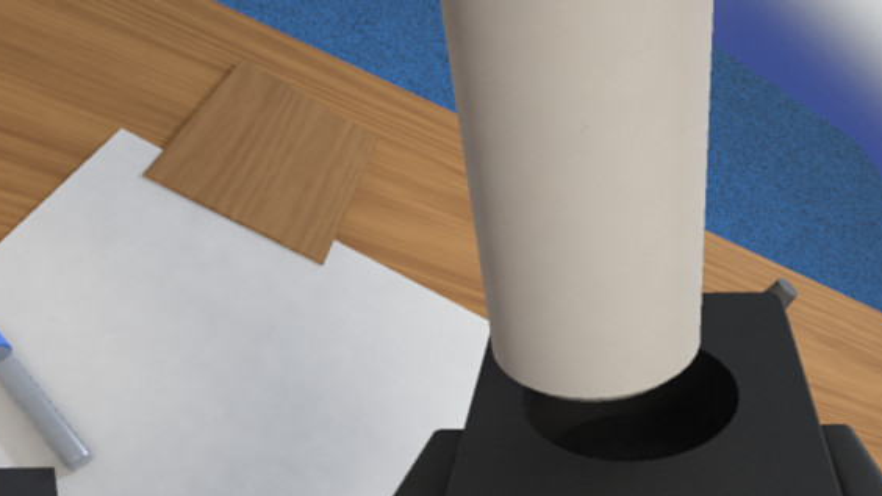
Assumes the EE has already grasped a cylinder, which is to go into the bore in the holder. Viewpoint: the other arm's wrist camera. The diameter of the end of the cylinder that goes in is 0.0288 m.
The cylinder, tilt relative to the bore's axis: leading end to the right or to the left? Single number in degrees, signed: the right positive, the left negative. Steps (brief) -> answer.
Leading end at [596, 349]
30 mm back along its center line: [585, 133]
If it were straight, that would be at [585, 132]
The difference has a component of 0.5 px to the left
At about 8.52 px/mm, that's 0.5 / 8.52 = 0.1 mm
Its back end leans asin(0.1 / 30) = 0° that way
So: 0
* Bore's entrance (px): [630, 391]
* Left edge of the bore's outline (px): [522, 395]
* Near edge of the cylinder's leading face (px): [597, 401]
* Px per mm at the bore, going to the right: 6.9
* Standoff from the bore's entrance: 7.2 mm
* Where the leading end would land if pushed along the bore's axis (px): [599, 390]
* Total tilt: 0°
